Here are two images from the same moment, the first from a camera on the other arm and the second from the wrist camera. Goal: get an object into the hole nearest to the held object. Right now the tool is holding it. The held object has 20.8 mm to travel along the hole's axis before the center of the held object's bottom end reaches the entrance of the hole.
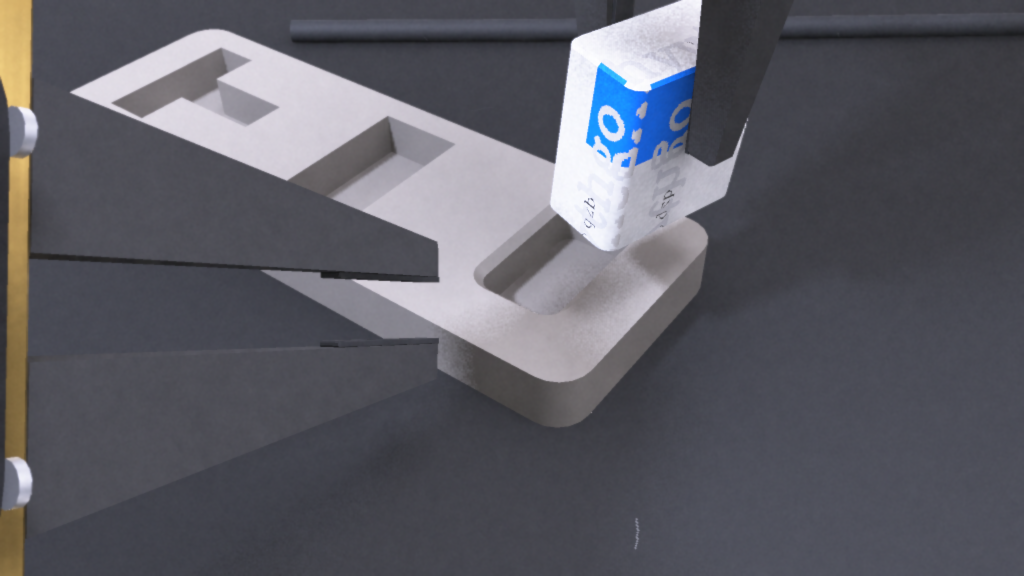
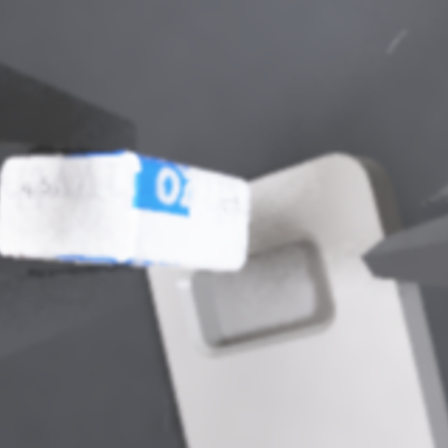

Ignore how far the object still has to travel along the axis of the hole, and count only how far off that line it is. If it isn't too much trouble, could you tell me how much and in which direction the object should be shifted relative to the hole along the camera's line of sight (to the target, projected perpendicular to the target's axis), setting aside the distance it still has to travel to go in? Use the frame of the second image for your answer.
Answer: 4.1 mm toward the camera
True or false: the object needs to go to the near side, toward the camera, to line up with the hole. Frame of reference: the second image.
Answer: True
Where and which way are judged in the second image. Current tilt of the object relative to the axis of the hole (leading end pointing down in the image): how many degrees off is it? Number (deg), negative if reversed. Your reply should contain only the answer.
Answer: 5
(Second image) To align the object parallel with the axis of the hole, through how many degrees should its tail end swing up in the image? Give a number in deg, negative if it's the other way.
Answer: -5
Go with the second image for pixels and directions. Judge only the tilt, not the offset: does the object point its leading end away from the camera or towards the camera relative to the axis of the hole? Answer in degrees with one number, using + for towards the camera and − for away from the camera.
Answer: 1
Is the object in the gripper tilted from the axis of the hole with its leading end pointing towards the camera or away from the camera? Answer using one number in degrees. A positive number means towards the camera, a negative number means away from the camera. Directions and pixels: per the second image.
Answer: 1
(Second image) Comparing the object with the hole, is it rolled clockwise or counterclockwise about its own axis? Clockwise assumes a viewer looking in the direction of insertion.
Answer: clockwise
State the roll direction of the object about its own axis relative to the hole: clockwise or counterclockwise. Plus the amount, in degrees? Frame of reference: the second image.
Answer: clockwise, 16°
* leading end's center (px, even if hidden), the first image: (639, 199)
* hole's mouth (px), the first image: (560, 251)
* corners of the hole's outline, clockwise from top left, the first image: (476, 276), (567, 197), (639, 227), (551, 313)
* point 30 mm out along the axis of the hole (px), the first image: (564, 133)
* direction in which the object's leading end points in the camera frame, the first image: [-0.08, 0.70, 0.71]
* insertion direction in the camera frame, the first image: [0.00, 0.75, 0.67]
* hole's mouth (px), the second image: (253, 296)
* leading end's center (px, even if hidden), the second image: (179, 224)
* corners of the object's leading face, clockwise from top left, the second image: (122, 184), (248, 182), (243, 267), (117, 261)
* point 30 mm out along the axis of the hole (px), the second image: (176, 308)
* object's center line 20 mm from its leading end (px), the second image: (117, 214)
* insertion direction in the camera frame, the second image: [0.54, 0.02, 0.84]
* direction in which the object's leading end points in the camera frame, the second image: [0.56, 0.11, 0.82]
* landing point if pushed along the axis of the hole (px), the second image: (231, 223)
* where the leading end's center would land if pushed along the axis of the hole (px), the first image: (630, 279)
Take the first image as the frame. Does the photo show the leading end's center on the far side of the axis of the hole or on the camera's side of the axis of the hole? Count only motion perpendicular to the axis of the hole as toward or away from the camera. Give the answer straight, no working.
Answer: camera's side
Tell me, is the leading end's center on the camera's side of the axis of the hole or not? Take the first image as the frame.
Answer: yes
